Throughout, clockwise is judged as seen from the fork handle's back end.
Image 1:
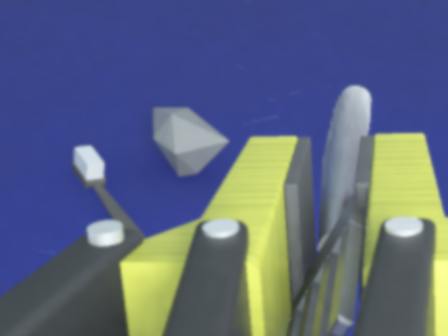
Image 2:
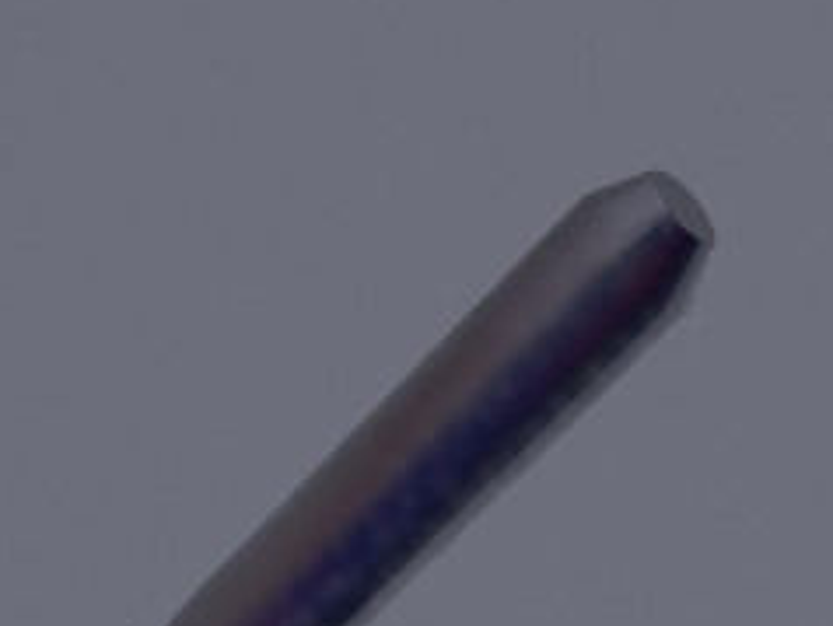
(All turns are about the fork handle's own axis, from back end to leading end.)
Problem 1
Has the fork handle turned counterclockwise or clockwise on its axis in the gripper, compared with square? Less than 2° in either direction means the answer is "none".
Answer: clockwise
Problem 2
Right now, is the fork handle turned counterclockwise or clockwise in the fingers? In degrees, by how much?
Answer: 31° clockwise
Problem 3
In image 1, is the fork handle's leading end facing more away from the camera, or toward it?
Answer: away
